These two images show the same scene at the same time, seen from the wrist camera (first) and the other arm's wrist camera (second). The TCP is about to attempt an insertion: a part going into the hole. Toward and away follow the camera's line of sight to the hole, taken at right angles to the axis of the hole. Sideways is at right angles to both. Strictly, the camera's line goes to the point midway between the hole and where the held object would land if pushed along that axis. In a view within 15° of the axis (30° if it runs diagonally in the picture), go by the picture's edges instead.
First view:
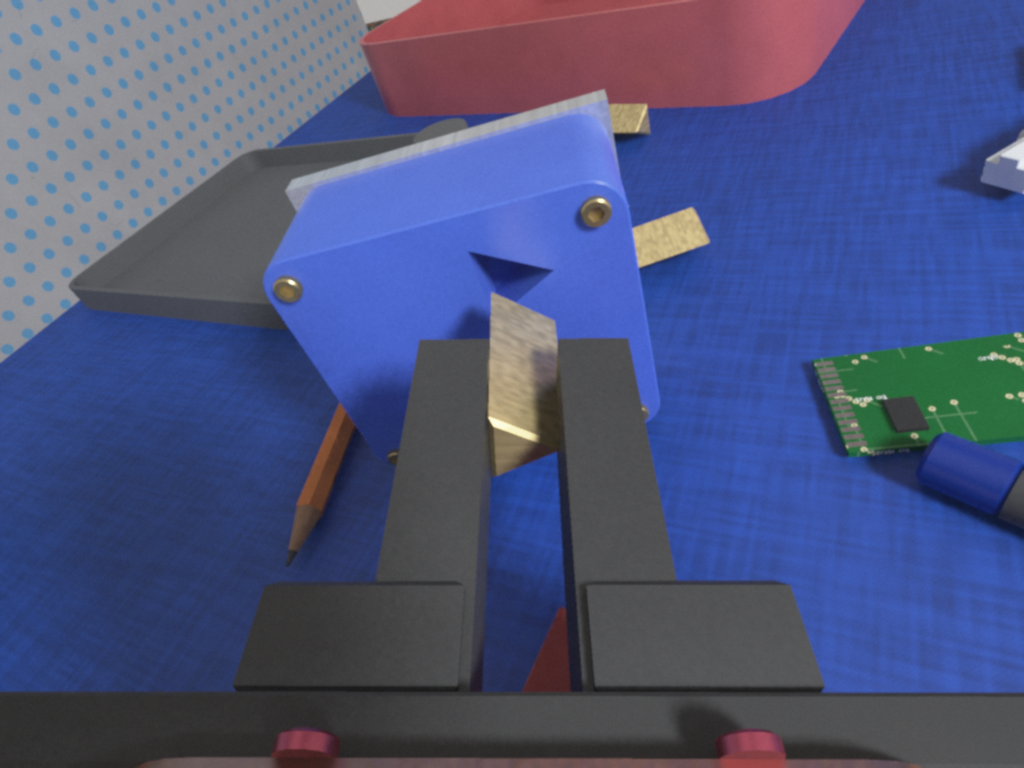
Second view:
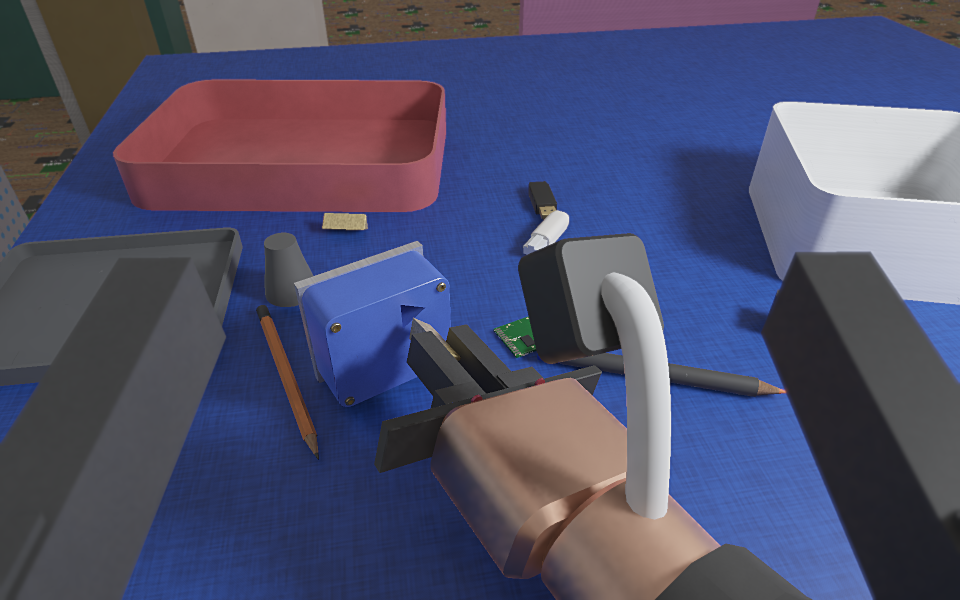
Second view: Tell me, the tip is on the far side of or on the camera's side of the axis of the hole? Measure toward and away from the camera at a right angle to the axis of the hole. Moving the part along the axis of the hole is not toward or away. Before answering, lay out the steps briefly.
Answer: The second view: tip at (416,326), hole at (409,313)
The first view: tip at (513,319), hole at (505,281)
Let g be the gap along the axis, d the offset away from the second view's camera, and s the offset to the right in the second view
s ≈ -1.6 mm
In the second view it looks 7.2 mm out along the axis: 0.72 g + 0.7 d = 7.2
In the first view it looks 1.6 mm across the axis (right is positive): 0.7 d + 0.72 s = 1.6
Solving: g = 6.2 mm, d = 3.9 mm
=> Far side

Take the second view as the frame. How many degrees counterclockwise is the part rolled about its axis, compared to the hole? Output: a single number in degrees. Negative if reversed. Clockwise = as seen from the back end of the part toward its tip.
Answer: -15
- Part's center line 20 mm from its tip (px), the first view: (515,393)
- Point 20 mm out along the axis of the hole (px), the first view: (503,352)
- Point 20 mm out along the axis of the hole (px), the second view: (428,335)
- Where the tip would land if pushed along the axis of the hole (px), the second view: (410,319)
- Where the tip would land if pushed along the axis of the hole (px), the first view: (513,299)

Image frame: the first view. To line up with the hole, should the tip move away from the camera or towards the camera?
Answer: Towards
